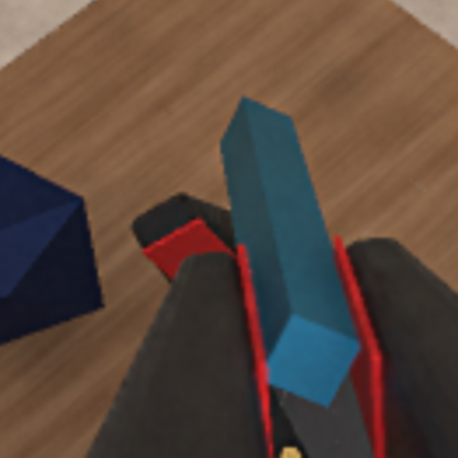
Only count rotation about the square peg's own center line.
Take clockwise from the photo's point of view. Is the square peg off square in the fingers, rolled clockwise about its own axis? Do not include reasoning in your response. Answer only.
yes
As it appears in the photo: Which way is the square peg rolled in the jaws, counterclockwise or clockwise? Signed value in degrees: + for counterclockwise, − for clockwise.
-29
